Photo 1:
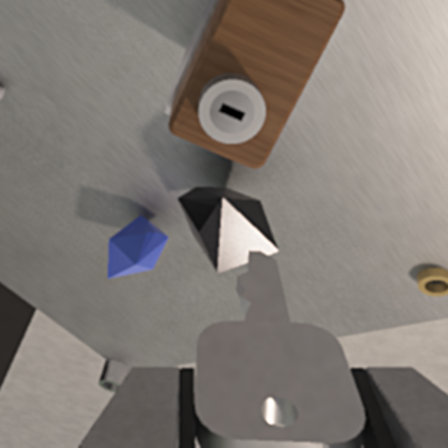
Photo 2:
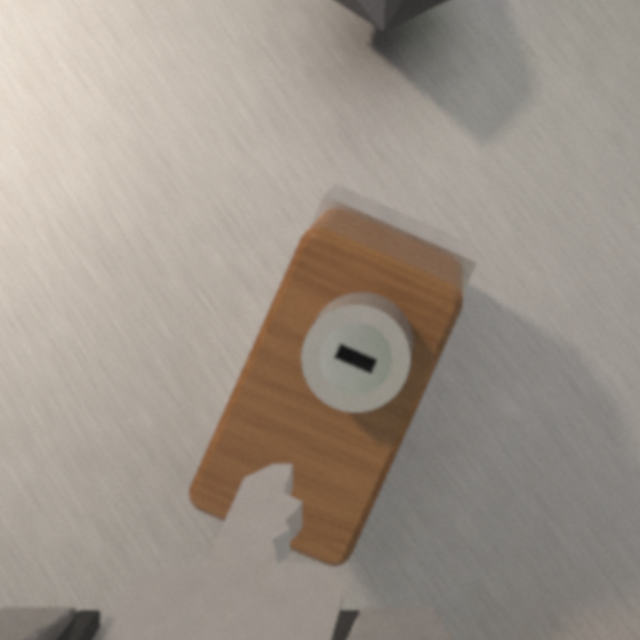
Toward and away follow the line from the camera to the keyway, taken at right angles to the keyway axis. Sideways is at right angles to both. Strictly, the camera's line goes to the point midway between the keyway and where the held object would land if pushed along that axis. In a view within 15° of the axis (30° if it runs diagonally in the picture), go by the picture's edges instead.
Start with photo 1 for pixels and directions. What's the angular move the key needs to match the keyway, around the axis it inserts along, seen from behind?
24 degrees clockwise
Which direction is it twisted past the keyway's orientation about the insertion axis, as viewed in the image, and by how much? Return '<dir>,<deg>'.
counterclockwise,24
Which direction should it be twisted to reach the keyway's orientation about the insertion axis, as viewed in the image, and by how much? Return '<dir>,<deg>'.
clockwise,24
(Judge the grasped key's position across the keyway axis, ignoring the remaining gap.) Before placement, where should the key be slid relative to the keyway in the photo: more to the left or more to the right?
It should be slid more to the right.
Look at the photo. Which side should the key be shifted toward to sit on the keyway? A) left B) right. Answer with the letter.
B
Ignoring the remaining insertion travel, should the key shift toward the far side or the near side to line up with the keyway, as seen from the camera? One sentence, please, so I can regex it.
It should shift toward the near side.
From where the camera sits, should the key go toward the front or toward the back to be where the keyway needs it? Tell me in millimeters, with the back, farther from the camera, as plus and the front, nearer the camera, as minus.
-8 mm
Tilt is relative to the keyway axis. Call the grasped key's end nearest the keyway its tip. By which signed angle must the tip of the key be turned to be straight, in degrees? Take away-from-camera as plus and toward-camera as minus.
-2°
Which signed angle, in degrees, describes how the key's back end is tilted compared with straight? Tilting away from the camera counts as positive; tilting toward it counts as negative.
-2°
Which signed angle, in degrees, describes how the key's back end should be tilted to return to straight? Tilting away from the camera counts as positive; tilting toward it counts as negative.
+2°
